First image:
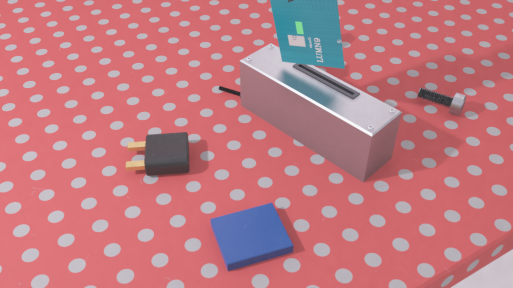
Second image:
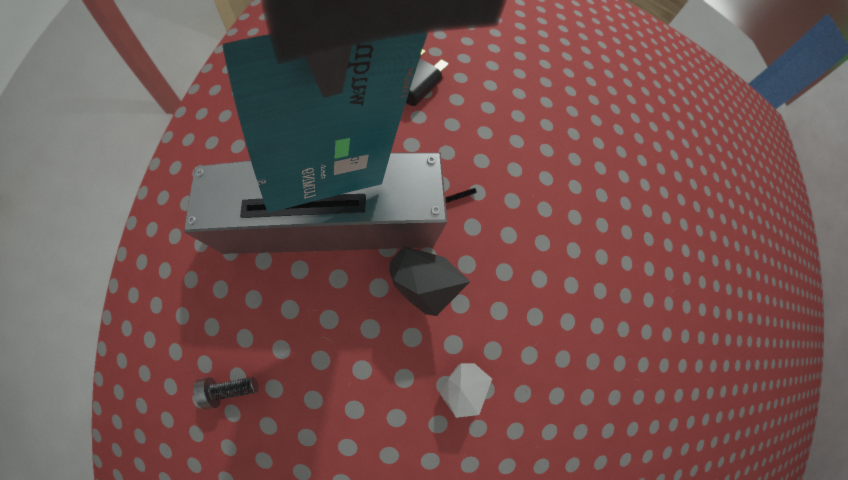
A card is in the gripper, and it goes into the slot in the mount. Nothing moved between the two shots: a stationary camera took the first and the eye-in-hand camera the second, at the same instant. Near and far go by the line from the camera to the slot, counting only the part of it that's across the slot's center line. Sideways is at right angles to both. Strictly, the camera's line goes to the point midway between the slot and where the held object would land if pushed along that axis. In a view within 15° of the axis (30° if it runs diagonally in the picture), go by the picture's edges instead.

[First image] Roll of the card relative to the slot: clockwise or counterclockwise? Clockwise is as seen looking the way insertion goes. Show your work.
Across its bottom, its midline runs from [283, 61] to [342, 68]
Matched to the slot, that would run from [289, 56] to [337, 74]
So it's rolled about 18° counterclockwise
Answer: Counterclockwise
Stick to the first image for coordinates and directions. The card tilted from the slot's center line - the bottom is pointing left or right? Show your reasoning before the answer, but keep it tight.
Bottom at [312, 65]
50 mm back along its center line: [303, 9]
If it were straight, that would be at [317, 8]
The difference has a component of 13.2 px left
At about 1.36 px/mm, that's 13.2 / 1.36 = 9.7 mm
Its rear end leans asin(9.7 / 50) = 11° that way, so its bottom points right
Answer: Right
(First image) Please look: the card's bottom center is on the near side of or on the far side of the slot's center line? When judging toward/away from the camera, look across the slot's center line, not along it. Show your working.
The first image: bottom at [312, 65], slot at [325, 79]
The second image: bottom at [325, 197], slot at [300, 205]
Let g be the gap along the axis, d the offset away from the first image's camera, and s the offset to the right in the first image
s ≈ -11.0 mm
In the first image it looks 10.2 mm out along the axis: 0.81 g + 0.58 d + 0.01 s = 10.2
In the second image it looks -3.3 mm out along the axis: 0.44 g - 0.9 d - 0.06 s = -3.3
Solving: g = 7.1 mm, d = 7.9 mm
Answer: Far side
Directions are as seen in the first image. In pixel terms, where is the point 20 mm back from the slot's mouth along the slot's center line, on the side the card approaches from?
[327, 57]
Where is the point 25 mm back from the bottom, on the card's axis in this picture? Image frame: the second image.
[325, 165]
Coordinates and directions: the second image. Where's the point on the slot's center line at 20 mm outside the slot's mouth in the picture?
[289, 187]
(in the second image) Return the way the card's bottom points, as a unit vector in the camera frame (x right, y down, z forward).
[-0.25, 0.38, 0.89]
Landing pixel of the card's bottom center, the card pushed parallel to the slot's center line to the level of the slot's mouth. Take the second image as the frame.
[328, 203]
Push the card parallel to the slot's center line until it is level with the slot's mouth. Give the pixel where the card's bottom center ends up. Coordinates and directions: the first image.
[312, 72]
